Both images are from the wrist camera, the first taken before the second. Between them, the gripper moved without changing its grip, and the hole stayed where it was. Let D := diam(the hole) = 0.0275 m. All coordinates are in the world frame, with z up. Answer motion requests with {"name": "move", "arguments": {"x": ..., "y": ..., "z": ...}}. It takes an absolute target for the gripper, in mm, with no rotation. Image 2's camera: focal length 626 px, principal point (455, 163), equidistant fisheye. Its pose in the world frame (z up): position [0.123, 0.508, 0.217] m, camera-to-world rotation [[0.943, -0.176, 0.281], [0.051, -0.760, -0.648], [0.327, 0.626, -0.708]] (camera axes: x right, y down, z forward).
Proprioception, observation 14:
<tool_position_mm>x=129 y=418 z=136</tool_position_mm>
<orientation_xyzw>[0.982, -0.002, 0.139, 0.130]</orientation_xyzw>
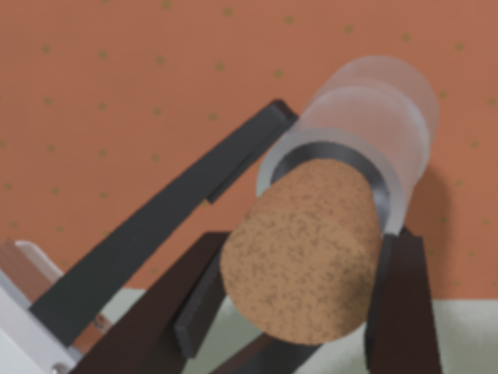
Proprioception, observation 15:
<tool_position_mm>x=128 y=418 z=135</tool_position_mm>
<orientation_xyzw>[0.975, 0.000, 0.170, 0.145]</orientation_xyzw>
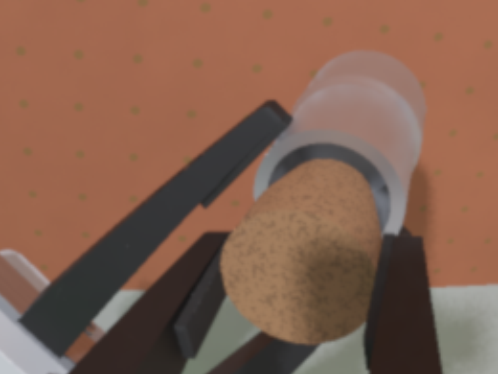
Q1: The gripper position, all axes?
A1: x=128 y=418 z=135
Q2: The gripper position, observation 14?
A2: x=129 y=418 z=136
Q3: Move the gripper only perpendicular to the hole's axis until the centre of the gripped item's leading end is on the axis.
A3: {"name": "move", "arguments": {"x": 128, "y": 418, "z": 135}}
